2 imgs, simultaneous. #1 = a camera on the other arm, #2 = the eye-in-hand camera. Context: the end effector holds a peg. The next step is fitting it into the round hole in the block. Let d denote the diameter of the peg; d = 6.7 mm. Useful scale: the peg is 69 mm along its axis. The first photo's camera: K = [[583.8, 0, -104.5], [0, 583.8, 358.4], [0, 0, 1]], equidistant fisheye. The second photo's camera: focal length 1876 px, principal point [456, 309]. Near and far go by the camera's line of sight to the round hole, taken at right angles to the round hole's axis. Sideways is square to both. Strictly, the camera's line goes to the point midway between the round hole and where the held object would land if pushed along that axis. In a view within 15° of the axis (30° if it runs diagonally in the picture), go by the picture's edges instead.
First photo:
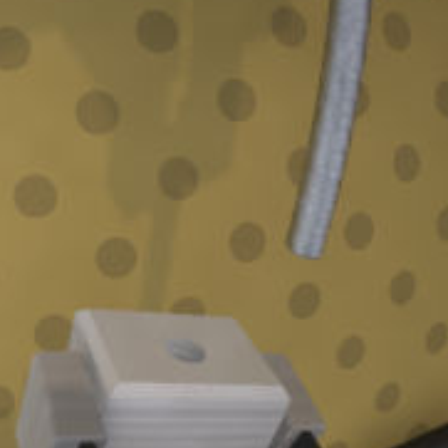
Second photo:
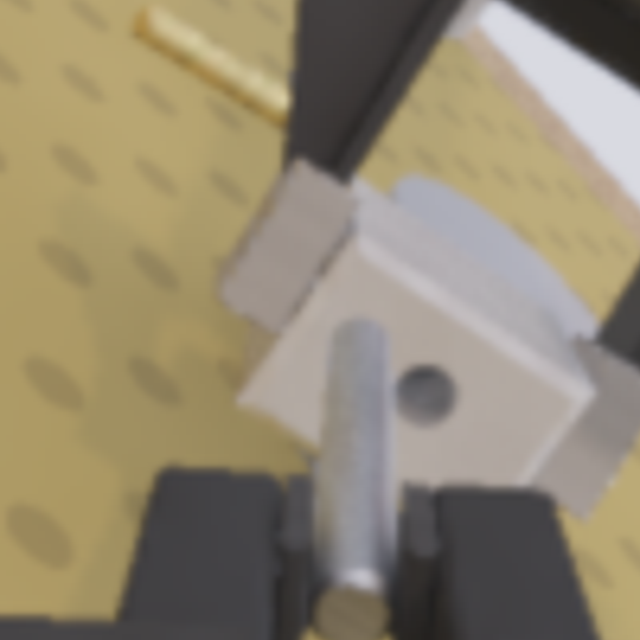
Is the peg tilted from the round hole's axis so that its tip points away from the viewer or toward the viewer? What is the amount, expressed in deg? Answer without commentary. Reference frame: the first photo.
2° toward
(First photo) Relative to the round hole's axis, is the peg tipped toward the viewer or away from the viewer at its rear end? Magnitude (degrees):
2° away
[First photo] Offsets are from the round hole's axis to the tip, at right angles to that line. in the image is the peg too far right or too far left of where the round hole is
too far right
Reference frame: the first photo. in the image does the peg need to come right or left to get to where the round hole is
left
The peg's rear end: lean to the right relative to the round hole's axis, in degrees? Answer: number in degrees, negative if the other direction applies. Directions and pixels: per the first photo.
-2
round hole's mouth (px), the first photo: [184, 349]
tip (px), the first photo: [302, 253]
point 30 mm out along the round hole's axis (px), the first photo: [229, 188]
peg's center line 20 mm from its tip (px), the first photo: [331, 132]
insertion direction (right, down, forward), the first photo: [-0.01, 0.82, 0.58]
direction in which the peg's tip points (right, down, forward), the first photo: [-0.01, 0.84, 0.54]
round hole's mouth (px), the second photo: [425, 396]
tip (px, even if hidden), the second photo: [360, 345]
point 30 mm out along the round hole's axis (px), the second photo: [438, 474]
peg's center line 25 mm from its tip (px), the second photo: [357, 420]
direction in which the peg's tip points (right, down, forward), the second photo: [-0.04, -0.26, 0.96]
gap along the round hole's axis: 22.9 mm
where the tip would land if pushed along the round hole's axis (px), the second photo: [357, 297]
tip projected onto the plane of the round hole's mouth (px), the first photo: [260, 369]
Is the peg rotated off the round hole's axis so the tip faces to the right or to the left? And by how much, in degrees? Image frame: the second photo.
1° right
